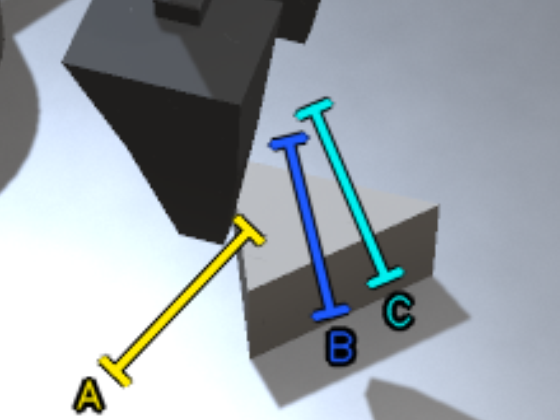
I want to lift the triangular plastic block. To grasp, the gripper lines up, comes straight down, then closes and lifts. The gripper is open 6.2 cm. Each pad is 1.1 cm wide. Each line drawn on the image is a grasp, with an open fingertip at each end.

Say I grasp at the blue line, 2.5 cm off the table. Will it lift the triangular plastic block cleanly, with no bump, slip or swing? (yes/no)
yes
